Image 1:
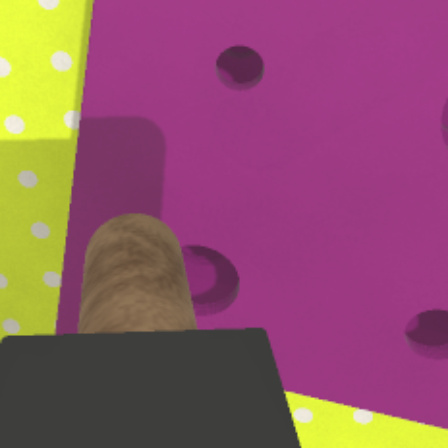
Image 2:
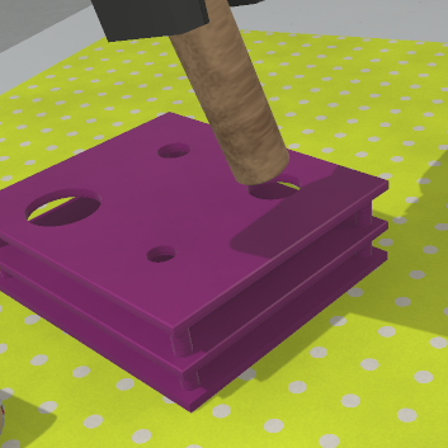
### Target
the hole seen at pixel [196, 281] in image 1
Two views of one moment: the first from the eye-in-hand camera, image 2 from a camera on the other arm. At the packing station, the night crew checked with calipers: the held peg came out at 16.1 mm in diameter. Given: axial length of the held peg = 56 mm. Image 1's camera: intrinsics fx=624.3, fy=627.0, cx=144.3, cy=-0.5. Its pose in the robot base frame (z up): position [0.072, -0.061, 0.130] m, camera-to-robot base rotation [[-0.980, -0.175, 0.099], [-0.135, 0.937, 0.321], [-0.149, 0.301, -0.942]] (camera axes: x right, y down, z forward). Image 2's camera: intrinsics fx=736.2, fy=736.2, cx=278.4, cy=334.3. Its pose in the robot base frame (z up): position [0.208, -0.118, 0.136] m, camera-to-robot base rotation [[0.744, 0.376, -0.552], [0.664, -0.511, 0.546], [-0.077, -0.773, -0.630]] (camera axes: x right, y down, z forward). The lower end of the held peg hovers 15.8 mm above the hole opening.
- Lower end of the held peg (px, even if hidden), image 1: (133, 257)
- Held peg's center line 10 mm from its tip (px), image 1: (135, 291)
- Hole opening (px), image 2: (274, 186)
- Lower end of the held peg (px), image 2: (263, 169)
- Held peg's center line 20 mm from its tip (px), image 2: (234, 104)
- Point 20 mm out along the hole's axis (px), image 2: (268, 124)
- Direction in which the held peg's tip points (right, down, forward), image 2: [0.35, 0.68, 0.64]
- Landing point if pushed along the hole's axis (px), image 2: (268, 219)
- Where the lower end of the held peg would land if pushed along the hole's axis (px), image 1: (147, 200)
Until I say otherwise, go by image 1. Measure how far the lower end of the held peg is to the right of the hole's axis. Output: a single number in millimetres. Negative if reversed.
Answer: -11.8
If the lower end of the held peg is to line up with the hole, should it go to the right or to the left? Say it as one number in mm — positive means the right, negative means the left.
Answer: 11.8
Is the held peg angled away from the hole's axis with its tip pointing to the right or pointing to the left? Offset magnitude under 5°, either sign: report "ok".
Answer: Left
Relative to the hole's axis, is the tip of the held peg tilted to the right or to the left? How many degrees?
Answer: 9° left
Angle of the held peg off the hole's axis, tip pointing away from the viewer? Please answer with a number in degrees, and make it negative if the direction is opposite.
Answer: 13
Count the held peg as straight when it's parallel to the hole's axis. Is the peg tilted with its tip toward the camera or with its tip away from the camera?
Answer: It's tilted 13° with its tip away from the camera.
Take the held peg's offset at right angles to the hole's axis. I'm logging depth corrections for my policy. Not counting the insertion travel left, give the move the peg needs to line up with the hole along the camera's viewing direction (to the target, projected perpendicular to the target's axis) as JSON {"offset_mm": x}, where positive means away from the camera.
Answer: {"offset_mm": 16.2}
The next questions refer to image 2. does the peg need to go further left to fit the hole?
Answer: no
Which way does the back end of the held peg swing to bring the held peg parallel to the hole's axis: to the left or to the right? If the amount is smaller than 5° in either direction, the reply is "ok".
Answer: Right
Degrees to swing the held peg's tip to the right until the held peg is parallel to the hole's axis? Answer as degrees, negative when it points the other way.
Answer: -16
